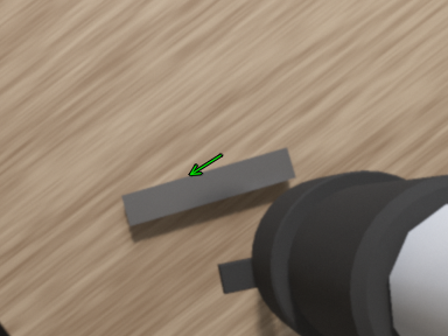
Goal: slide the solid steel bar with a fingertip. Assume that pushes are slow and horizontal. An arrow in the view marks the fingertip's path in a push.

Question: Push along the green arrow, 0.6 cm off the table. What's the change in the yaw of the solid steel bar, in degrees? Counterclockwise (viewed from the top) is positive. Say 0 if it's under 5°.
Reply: 0
